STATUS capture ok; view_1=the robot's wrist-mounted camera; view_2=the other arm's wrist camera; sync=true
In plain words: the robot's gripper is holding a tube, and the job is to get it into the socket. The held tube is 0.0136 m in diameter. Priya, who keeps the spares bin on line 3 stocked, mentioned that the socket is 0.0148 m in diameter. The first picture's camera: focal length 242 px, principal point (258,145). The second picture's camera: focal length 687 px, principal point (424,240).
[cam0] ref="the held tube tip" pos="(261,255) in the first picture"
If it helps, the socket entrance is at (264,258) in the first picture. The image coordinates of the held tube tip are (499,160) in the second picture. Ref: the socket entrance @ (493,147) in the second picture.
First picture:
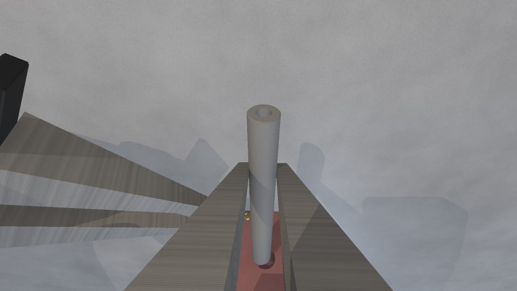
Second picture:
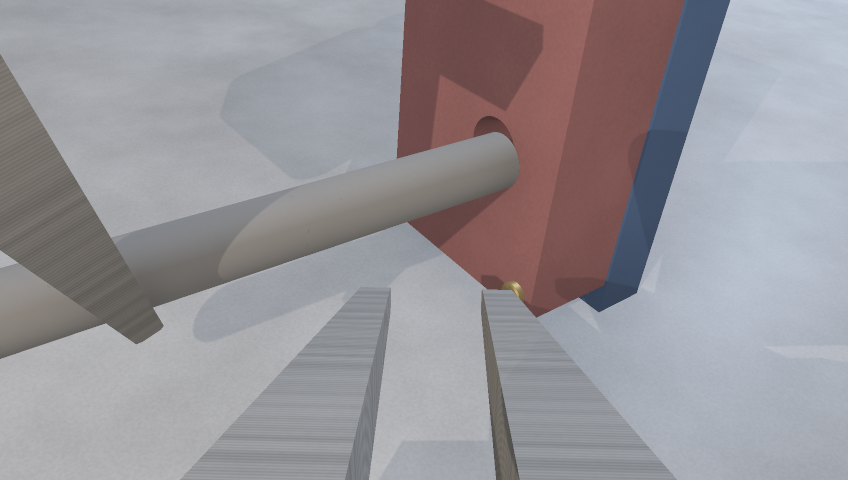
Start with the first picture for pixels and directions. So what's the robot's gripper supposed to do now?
Move the tube 2.9 mm right and 2.1 mm towards the camera. Then slide it straight in.
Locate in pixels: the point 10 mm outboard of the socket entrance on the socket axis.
(265,251)
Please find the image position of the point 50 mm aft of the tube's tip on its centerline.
(261,215)
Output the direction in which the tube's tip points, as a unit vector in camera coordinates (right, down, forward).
[0.00, 0.76, 0.65]
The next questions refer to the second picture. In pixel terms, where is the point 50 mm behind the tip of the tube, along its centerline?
(309,218)
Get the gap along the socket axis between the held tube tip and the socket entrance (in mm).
0.2 mm
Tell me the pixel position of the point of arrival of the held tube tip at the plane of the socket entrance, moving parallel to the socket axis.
(499,160)
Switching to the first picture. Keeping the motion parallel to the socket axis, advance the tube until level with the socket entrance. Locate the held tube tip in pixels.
(261,255)
